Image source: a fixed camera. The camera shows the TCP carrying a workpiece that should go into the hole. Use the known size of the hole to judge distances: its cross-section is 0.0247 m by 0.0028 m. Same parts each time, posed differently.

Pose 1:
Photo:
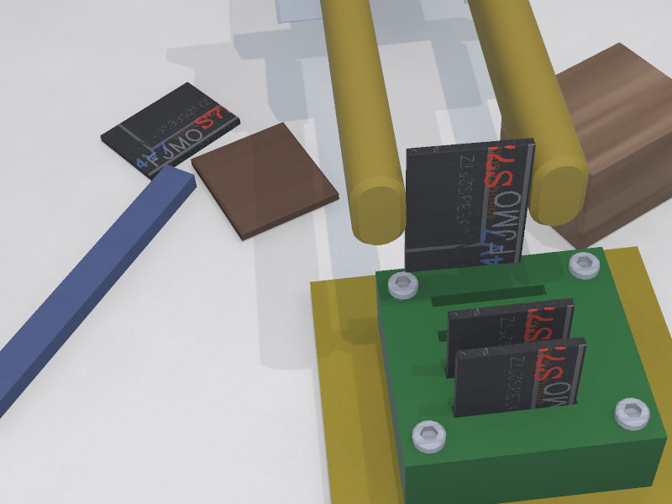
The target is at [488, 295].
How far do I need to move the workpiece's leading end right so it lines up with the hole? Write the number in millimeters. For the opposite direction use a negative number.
5.8
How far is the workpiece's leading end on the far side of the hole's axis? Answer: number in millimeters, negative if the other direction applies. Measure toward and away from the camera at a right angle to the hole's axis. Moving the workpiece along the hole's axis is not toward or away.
-1.2
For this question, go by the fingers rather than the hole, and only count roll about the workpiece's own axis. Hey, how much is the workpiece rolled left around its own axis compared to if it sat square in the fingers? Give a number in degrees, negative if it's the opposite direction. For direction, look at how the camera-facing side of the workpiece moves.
0
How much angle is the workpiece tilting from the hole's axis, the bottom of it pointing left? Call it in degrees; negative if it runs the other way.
1
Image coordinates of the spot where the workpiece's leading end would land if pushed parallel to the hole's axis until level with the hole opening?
[460, 298]
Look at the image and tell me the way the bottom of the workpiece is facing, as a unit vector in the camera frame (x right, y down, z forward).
[0.03, 0.70, 0.71]

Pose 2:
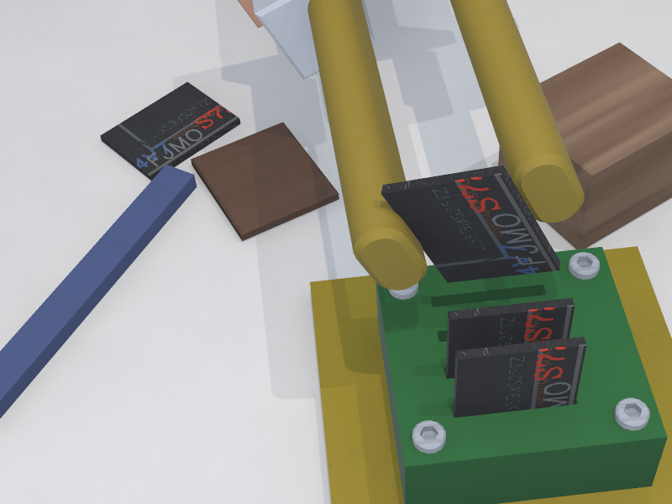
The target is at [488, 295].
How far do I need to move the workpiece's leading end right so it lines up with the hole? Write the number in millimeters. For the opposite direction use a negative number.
-2.6
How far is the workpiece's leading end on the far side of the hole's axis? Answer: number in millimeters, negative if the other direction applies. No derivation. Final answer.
-5.0
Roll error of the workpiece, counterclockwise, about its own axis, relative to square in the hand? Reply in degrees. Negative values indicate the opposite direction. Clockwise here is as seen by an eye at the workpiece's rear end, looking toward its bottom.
-21
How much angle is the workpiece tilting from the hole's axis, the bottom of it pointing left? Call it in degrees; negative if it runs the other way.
-23
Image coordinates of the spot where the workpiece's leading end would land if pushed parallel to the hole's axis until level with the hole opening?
[499, 315]
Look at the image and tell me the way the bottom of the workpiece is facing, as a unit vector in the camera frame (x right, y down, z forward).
[0.46, 0.55, 0.70]

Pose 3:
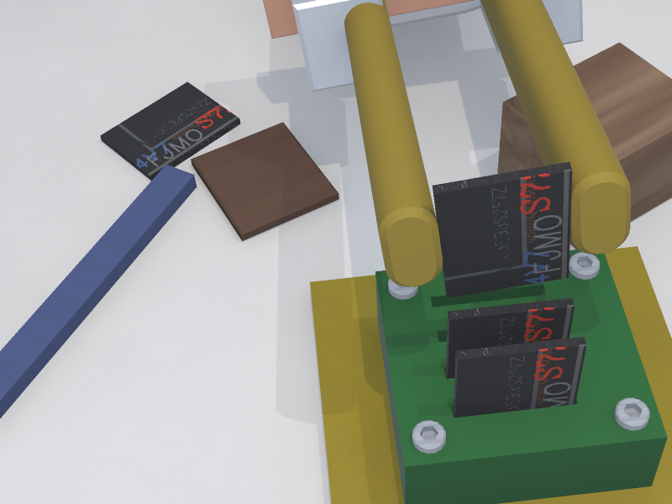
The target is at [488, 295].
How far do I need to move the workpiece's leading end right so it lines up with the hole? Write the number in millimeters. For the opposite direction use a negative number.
-3.5
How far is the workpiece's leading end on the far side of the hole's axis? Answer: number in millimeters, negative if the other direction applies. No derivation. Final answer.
-10.9
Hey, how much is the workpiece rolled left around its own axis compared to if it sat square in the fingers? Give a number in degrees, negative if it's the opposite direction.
1
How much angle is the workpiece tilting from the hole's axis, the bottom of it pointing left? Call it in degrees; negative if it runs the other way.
-5
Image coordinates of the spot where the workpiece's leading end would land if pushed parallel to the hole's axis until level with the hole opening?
[501, 337]
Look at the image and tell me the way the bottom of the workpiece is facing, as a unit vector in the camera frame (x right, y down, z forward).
[0.15, 0.60, 0.78]

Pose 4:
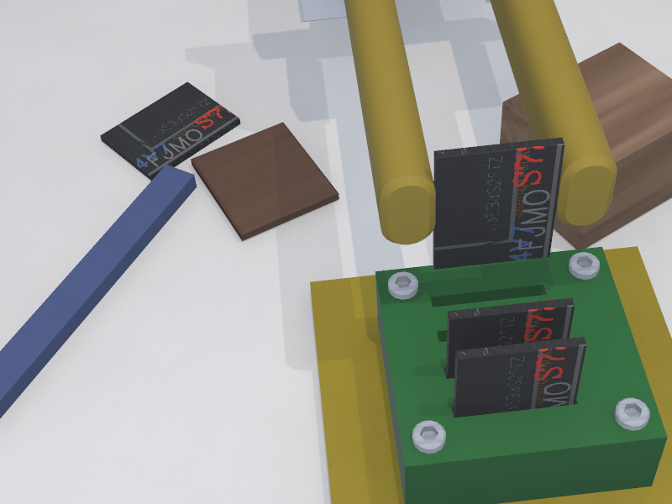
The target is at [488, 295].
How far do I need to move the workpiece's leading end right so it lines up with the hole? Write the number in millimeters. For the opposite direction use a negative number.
0.0
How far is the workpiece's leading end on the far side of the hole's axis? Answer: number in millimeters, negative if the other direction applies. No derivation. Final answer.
0.0
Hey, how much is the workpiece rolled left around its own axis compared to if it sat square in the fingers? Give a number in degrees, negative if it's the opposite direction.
0
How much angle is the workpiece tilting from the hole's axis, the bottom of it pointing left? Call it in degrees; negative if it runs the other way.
0
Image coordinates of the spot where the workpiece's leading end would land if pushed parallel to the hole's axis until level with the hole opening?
[488, 295]
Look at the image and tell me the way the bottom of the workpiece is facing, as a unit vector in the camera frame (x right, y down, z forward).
[0.06, 0.66, 0.75]

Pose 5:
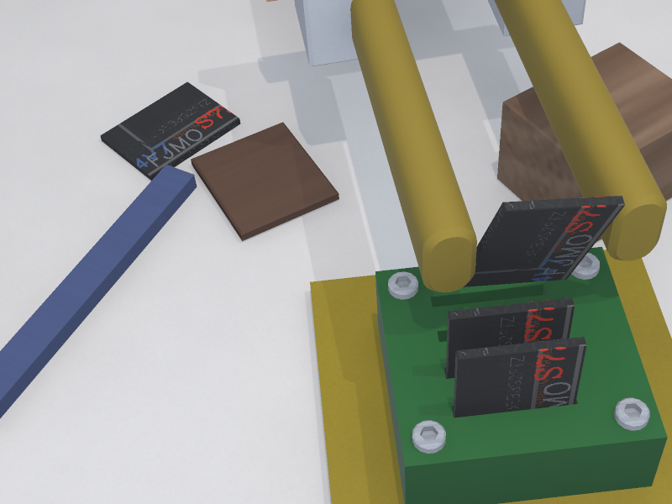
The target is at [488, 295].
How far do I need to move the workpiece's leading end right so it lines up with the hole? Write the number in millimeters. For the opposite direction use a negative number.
-4.8
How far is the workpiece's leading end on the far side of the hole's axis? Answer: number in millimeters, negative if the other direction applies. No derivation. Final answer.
1.1
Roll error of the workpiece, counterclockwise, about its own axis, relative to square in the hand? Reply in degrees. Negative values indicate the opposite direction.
-1
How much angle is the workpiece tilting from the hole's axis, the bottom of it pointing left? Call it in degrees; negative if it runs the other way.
15
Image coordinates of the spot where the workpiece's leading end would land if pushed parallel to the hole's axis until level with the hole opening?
[511, 293]
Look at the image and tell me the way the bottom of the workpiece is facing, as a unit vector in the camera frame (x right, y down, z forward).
[-0.16, 0.47, 0.87]

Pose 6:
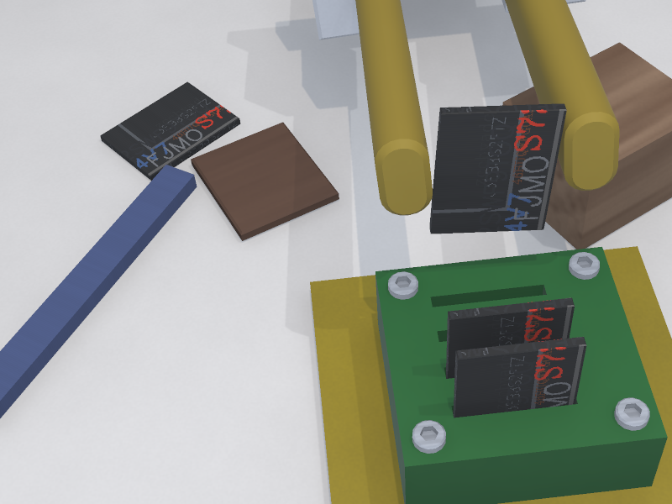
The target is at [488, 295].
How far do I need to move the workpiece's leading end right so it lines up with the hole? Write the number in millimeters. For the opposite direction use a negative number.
1.4
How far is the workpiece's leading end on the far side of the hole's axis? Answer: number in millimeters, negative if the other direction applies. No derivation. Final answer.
7.7
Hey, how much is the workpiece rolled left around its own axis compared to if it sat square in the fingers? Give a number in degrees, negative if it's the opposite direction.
0
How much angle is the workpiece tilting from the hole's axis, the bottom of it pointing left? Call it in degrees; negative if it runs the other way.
3
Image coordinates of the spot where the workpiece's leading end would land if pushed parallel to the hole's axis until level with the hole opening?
[483, 268]
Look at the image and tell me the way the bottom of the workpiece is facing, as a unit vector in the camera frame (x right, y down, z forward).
[0.00, 0.71, 0.71]

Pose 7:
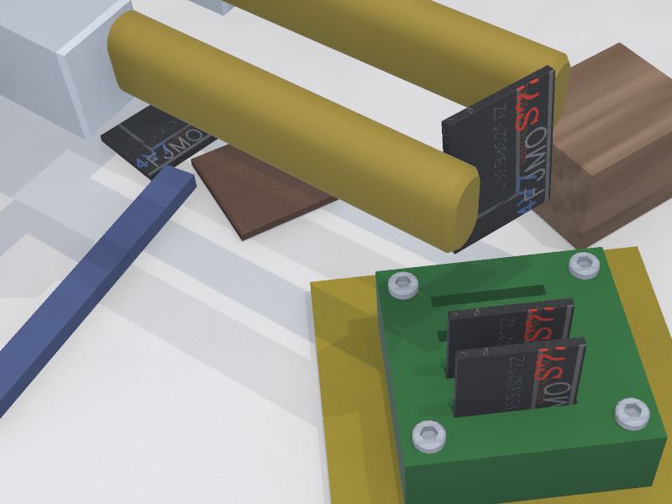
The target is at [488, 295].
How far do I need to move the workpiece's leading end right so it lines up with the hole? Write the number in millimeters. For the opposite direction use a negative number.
-1.2
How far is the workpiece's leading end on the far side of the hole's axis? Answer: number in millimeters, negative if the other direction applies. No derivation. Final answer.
-1.6
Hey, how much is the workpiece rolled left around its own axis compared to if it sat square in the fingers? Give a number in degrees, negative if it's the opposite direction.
21
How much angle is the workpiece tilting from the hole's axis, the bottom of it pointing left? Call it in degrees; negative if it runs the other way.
-3
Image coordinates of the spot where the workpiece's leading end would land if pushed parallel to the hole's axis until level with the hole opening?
[493, 302]
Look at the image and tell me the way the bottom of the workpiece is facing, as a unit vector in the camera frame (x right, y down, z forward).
[0.11, 0.69, 0.71]

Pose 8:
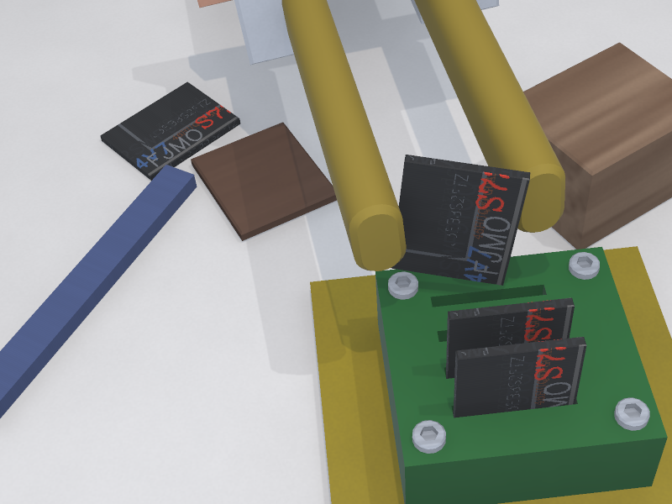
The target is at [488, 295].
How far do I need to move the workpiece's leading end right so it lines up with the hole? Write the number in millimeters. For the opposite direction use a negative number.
9.0
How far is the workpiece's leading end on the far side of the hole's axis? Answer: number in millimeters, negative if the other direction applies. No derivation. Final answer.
0.8
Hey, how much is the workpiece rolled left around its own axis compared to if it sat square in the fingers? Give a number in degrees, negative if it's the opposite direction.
21
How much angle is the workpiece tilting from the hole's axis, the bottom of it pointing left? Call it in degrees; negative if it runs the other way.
6
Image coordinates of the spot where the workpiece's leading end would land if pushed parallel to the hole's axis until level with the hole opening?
[446, 290]
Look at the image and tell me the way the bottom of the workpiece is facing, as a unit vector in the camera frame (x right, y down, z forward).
[-0.04, 0.66, 0.75]
